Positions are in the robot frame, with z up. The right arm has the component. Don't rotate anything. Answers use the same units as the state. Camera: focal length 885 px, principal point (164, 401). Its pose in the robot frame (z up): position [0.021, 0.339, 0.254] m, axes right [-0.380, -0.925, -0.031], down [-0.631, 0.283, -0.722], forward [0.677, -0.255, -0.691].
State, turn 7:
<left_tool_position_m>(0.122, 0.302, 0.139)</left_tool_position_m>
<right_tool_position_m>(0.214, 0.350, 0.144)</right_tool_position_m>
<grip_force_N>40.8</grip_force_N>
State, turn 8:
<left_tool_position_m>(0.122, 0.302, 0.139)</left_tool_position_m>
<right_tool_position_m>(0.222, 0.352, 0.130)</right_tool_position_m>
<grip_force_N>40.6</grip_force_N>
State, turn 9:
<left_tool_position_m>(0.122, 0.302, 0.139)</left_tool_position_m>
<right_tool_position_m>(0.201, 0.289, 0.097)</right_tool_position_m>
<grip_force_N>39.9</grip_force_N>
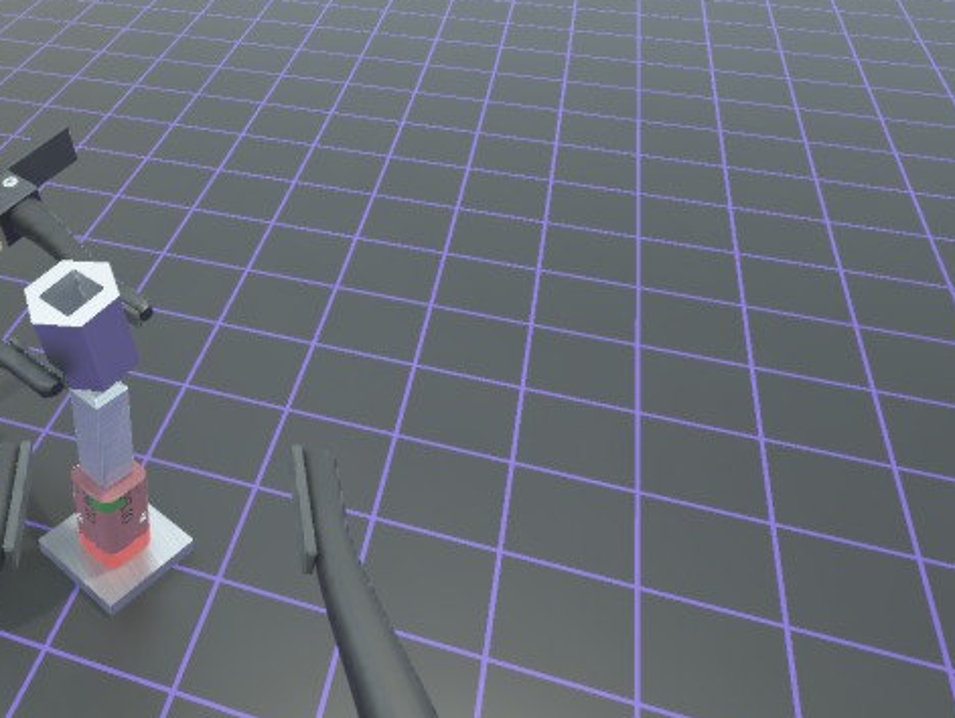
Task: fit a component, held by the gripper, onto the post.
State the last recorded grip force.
39.9 N

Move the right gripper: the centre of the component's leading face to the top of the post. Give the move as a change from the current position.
(0.000, 0.000, -0.009)

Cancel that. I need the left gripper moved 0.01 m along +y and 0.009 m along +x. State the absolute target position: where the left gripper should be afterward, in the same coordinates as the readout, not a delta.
(0.131, 0.312, 0.139)
